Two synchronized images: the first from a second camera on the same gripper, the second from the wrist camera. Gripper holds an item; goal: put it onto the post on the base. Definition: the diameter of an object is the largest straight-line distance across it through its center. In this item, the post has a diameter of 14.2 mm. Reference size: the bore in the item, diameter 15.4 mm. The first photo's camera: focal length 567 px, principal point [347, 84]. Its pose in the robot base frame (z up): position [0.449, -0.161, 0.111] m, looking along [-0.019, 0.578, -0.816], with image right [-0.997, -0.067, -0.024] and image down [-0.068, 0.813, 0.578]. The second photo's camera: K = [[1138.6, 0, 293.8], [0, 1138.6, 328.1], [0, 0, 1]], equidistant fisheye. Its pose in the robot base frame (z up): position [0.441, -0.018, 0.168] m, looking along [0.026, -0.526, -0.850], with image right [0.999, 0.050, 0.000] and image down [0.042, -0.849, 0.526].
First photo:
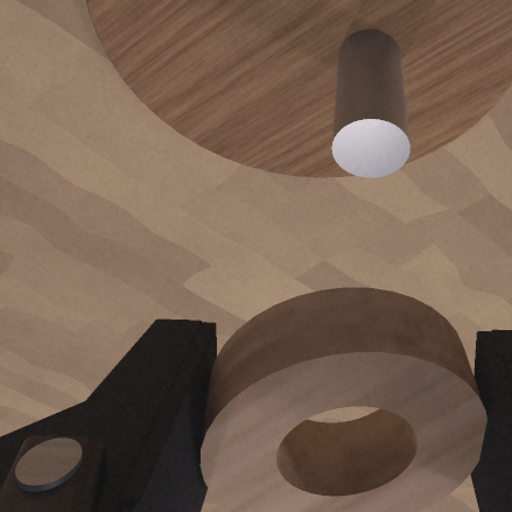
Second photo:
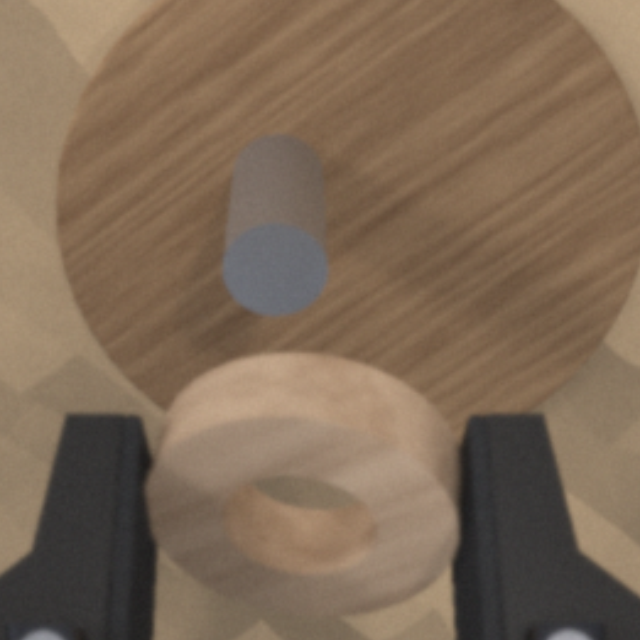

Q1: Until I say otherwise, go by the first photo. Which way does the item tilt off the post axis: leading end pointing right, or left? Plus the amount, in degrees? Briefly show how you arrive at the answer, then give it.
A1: Leading end at [340, 381]
10 mm back along its center line: [349, 466]
If it were straight, that would be at [336, 474]
The difference has a component of 12.4 px right
At about 9.34 px/mm, that's 12.4 / 9.34 = 1.3 mm
Its rear end leans asin(1.3 / 10) = 7° that way, so its leading end points left
=> 7 deg left

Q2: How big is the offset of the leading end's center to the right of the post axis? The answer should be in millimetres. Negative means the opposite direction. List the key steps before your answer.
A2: Leading end at [340, 381], post at [371, 149]
Gap along the axis ≈ 41.8 mm
Pushed straight on, it lands at [348, 150]
Its miss has a component of 22.9 px left
Scale that way ≈ 5.5 px/mm
Offset = 22.9 / 5.5 = 4.2 mm
=> -4.2

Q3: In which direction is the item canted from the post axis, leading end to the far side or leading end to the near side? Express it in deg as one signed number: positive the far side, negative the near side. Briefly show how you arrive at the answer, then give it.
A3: If it were straight, the item would be seen about 63° from end-on
It's seen about 53° from end-on
Its rear end leans 63 - 53 = 10° to the near side, so its leading end points to the far side
=> 10
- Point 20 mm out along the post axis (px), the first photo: [372, 237]
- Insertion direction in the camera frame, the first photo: [0.02, -0.58, 0.82]
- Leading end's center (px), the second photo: [309, 462]
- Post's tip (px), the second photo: [275, 270]
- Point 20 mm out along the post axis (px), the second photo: [272, 351]
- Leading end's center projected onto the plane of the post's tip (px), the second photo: [306, 267]

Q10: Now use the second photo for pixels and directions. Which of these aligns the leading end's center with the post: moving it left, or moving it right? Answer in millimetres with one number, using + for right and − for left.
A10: -4.2
